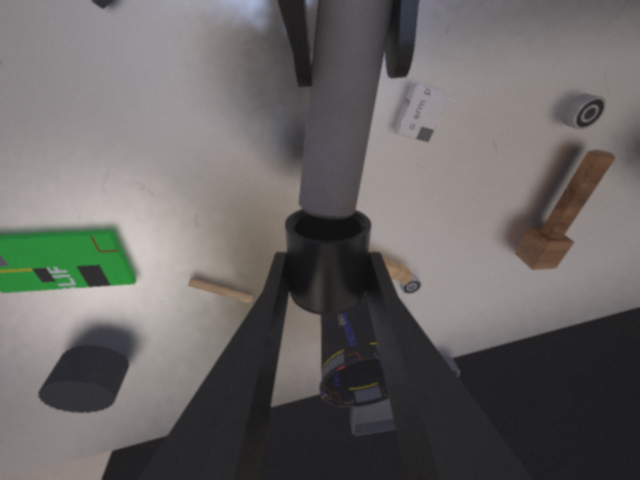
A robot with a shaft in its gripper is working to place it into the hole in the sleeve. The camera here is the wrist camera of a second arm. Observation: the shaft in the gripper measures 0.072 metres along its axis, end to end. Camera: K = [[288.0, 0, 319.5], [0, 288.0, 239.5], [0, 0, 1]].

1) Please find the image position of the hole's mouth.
[327, 221]

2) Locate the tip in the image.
[326, 210]

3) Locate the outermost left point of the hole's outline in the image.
[294, 221]

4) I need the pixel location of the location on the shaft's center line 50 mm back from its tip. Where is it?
[348, 53]

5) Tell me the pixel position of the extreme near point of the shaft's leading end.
[326, 218]

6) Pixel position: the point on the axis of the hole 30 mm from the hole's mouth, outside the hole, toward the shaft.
[328, 137]

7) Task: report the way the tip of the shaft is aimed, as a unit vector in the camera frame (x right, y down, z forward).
[-0.12, 0.91, 0.40]

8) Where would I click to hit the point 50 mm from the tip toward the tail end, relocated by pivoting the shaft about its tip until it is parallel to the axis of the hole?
[327, 49]

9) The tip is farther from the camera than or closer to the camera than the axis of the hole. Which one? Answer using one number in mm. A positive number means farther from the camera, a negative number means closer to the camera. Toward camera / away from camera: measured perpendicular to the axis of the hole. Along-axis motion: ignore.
3

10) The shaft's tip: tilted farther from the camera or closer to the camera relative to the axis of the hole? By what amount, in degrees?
Closer, 6°

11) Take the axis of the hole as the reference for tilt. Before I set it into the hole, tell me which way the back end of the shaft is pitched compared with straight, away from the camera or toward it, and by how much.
Away from the camera by 6°

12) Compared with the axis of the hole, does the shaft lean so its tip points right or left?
Left
